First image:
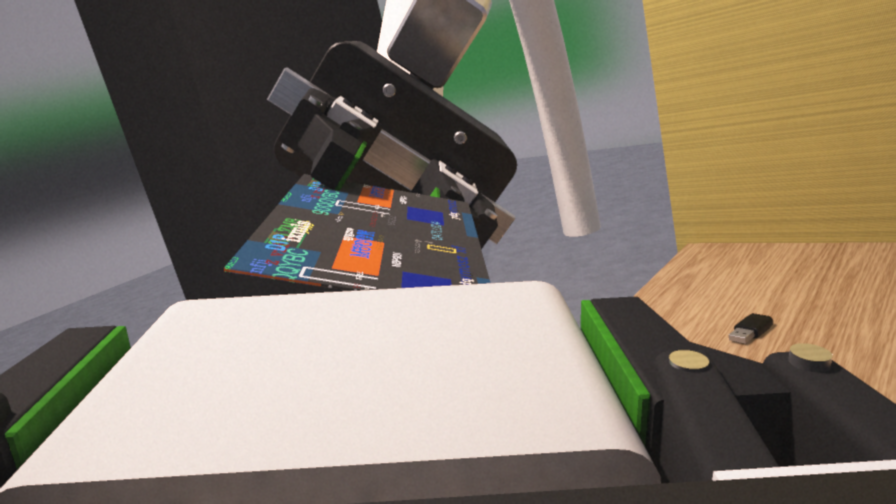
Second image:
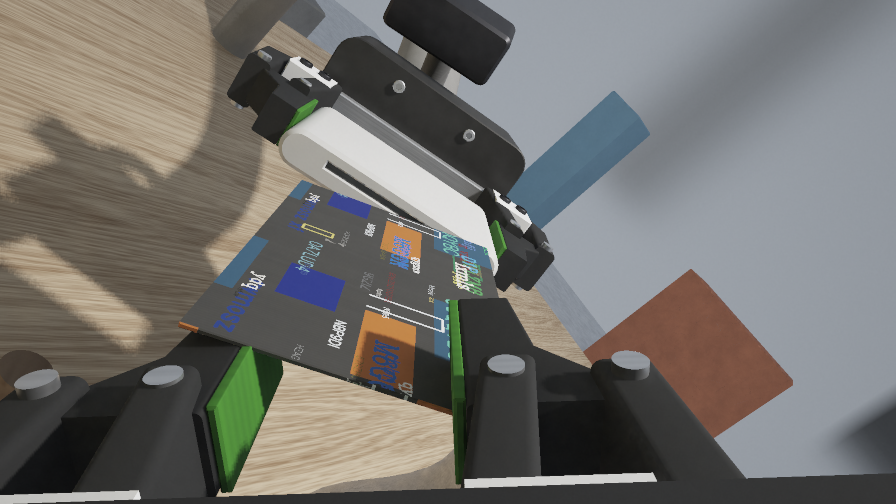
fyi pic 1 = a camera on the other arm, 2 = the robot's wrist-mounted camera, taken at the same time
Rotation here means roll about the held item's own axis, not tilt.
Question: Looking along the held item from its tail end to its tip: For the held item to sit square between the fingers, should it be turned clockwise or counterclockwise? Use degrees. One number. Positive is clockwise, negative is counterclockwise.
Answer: -23.0
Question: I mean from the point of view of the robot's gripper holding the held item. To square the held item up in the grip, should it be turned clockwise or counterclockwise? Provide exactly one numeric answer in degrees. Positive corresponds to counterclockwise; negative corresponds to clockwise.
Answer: +23.0
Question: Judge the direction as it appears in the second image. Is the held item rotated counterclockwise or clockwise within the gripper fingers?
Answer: Clockwise
